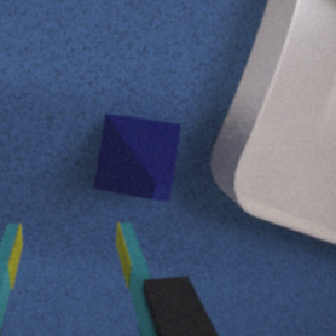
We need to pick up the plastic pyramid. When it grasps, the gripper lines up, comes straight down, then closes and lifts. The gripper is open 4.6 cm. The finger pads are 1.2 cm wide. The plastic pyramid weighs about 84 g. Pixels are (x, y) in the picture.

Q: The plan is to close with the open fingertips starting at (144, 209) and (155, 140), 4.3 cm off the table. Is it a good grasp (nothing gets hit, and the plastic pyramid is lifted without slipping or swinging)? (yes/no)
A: yes
